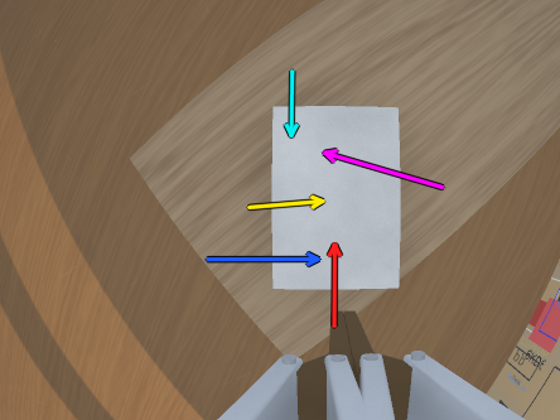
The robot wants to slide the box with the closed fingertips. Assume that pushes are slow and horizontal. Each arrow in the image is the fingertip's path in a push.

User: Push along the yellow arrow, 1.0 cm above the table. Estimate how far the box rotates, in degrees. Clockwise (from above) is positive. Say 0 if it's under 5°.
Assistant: 0
